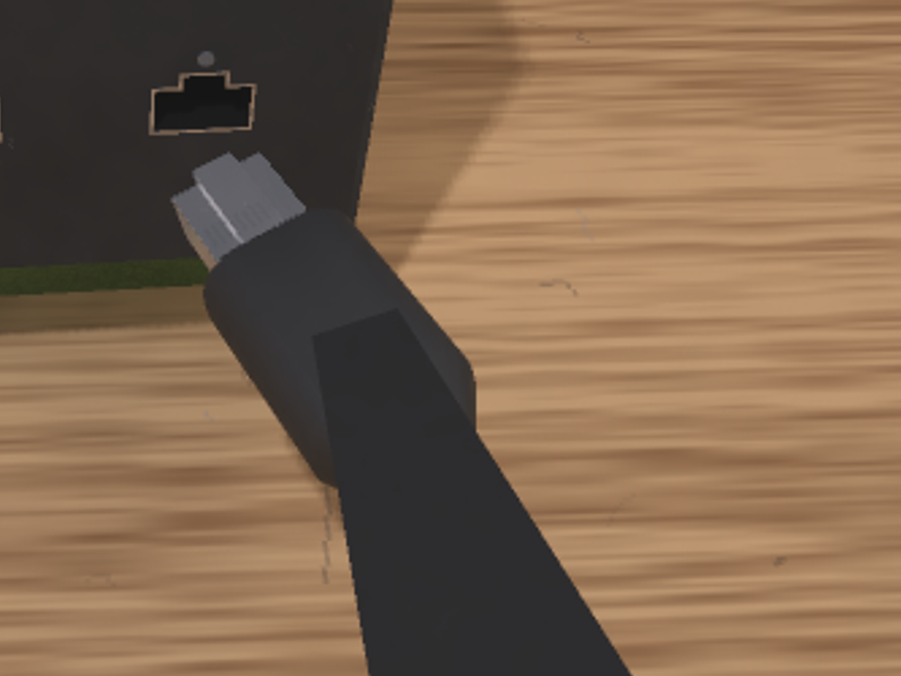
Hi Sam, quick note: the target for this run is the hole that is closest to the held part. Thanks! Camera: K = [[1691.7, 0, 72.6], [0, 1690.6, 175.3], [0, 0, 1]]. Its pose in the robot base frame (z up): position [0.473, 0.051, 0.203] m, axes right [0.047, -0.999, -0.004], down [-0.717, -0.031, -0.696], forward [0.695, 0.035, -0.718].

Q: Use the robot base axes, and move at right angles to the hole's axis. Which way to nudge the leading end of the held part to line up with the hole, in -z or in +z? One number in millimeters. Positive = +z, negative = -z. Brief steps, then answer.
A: Move right ≈ -0.6 mm, along [0.11, -0.98, 0.18]
Move away from the camera ≈ 0.8 mm, along [0.02, -0.18, -0.98]
z: -0.6 × 0.18 + 0.8 × -0.98 = -0.9 mm
Answer: -0.9
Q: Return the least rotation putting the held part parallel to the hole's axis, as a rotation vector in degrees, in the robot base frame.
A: [1, -9, -17]
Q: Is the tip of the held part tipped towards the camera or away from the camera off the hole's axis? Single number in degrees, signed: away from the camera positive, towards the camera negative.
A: 7
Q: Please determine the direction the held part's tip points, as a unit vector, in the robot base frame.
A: [0.90, 0.40, -0.16]
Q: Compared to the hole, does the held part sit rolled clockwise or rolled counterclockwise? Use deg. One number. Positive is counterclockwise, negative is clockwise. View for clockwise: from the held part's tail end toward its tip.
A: 17
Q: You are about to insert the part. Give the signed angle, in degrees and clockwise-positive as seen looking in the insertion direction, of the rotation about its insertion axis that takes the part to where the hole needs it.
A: +17°
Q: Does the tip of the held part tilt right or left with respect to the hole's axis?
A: left
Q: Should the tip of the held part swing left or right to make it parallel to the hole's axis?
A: right
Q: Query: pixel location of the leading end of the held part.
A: (222, 193)
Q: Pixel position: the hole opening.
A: (202, 109)
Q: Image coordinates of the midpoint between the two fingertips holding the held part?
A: (375, 392)
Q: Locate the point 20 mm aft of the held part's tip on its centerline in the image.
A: (300, 297)
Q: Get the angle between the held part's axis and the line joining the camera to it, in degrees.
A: 44°
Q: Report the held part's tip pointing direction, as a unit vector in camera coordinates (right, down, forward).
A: [-0.35, -0.55, 0.76]
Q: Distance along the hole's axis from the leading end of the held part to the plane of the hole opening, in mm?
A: 15.2 mm
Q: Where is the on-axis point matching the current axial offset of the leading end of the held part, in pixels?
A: (218, 199)
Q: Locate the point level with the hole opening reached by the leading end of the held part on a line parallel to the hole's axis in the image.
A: (206, 104)
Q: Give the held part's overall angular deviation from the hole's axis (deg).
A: 19°
